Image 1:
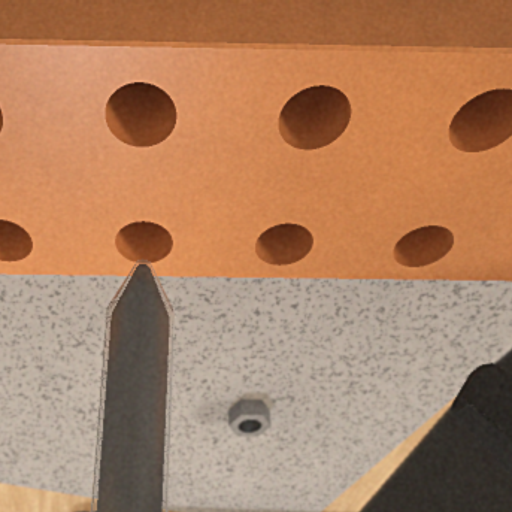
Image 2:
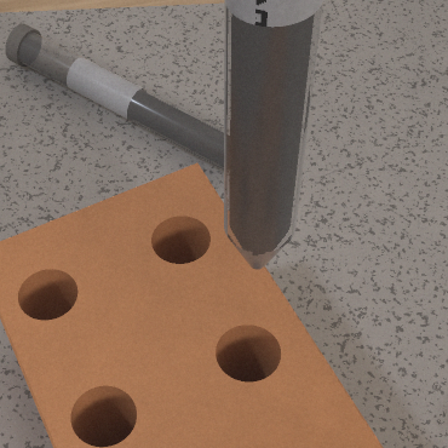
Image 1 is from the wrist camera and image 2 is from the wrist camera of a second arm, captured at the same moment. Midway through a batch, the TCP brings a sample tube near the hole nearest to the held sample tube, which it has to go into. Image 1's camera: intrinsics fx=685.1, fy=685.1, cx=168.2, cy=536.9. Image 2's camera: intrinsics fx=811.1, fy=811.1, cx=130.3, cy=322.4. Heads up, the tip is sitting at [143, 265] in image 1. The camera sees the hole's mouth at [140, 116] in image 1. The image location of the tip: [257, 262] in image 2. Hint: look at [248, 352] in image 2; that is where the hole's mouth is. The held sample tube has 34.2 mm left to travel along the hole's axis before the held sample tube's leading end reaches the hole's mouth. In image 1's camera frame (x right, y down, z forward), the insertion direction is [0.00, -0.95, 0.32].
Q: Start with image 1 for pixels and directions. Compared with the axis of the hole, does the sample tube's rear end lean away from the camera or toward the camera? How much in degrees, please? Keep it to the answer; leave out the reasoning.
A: 0°
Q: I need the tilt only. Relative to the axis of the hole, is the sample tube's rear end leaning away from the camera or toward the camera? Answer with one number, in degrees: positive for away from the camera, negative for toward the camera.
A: 0
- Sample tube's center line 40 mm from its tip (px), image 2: [268, 78]
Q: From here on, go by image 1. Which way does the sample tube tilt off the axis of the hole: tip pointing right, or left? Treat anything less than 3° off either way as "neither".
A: neither
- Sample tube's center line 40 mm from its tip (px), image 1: [131, 477]
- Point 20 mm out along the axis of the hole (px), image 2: [251, 301]
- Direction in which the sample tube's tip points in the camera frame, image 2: [0.09, 0.54, 0.84]
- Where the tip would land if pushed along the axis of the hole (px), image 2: [250, 356]
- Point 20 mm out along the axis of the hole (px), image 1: [139, 199]
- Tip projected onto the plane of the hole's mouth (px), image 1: [146, 116]
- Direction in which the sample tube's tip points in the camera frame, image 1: [0.03, -0.94, 0.33]
